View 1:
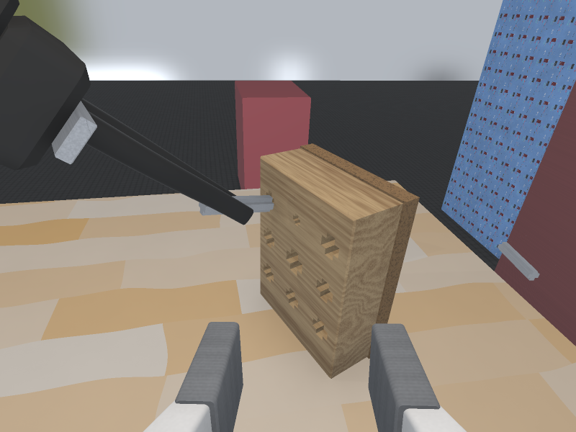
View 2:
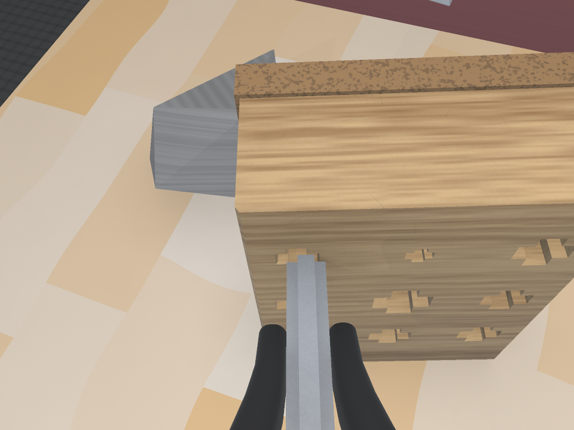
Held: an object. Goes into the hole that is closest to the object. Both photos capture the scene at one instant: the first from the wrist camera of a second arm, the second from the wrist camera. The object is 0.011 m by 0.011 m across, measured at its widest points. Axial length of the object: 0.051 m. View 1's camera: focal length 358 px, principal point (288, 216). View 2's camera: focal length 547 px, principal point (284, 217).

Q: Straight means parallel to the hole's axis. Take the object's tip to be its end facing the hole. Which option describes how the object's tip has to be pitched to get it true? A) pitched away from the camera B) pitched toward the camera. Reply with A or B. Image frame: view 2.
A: B
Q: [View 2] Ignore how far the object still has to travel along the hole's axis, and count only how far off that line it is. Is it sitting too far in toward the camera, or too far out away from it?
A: Too far out away from it
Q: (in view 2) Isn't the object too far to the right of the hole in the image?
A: Yes
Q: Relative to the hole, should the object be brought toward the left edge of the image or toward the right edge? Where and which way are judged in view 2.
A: It should be brought toward the left edge.
